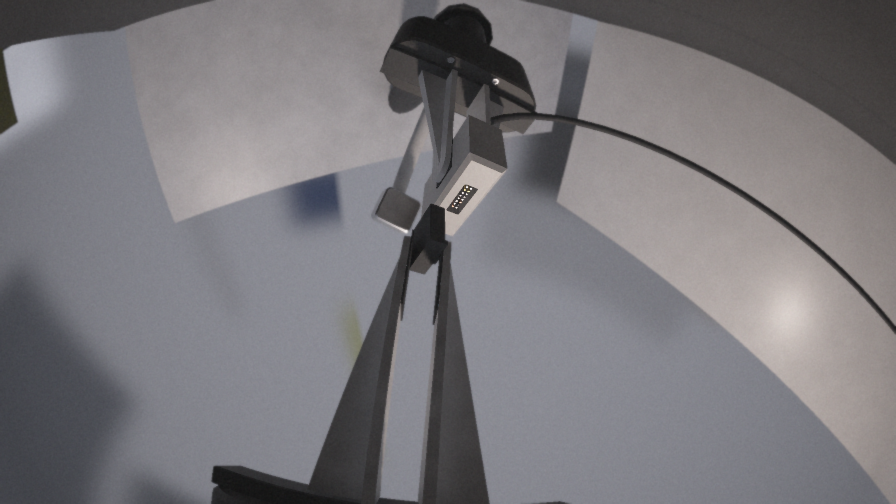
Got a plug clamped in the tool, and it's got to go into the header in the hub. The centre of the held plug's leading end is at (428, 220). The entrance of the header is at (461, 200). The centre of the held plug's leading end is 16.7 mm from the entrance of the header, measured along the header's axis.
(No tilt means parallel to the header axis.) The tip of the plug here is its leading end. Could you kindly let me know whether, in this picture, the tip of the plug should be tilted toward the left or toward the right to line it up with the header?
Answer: The tip should be tilted toward the right.
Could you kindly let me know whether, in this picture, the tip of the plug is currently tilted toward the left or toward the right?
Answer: The tip is tilted toward the left.
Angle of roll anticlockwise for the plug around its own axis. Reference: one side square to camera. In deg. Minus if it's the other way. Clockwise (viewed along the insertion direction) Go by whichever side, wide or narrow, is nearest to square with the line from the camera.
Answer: -24
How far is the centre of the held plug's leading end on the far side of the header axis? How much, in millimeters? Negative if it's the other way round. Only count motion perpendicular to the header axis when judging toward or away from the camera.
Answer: -3.9
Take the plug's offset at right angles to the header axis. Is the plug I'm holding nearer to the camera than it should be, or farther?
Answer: It's nearer than it should be.
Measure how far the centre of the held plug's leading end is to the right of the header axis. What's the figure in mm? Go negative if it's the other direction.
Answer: -14.1
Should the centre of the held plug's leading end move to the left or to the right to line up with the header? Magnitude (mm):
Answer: 14.1 mm right
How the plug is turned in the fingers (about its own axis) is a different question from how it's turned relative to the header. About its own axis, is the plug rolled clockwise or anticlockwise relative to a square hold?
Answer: Clockwise
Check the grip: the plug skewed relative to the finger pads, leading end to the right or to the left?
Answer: Left
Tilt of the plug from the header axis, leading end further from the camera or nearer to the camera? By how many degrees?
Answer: 3 degrees further
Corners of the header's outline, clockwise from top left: (465, 183), (478, 189), (458, 214), (445, 210)
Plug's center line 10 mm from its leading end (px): (427, 238)
